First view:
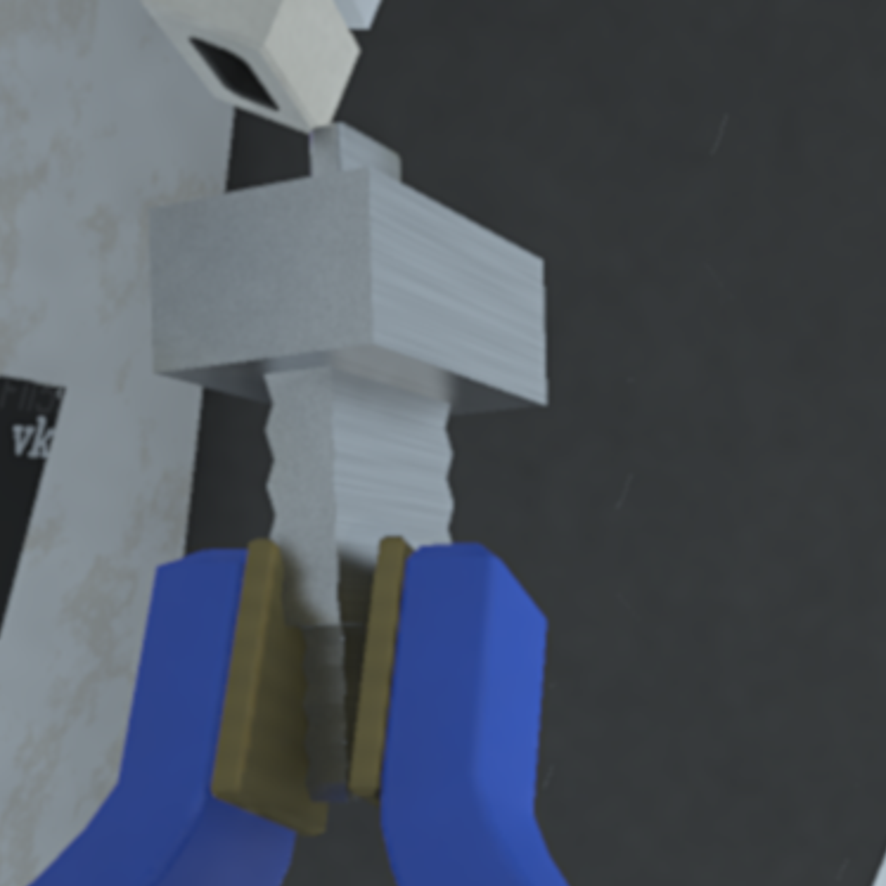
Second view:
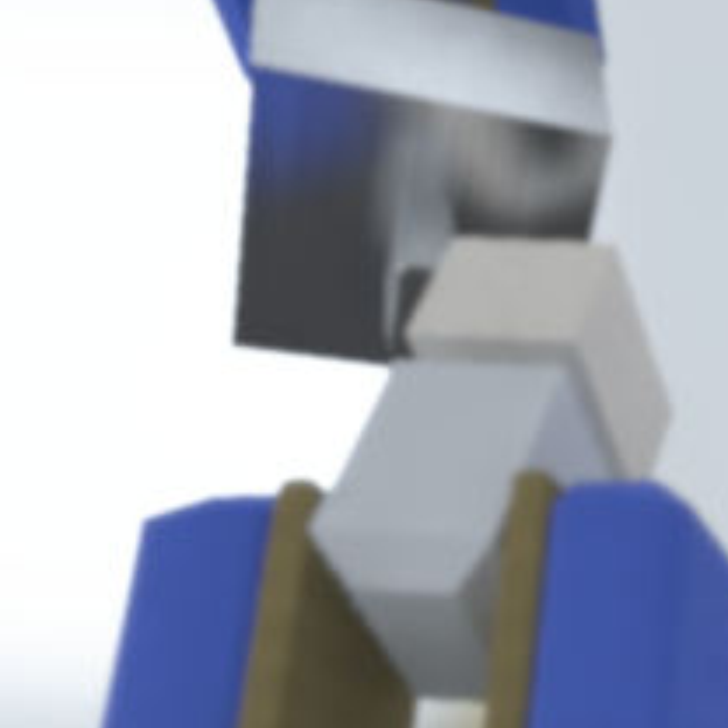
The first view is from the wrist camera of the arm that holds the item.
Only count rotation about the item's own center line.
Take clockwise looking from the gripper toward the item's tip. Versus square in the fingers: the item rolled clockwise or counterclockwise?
Counterclockwise

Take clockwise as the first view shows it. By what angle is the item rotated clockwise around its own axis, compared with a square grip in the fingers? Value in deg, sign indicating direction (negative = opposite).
-18
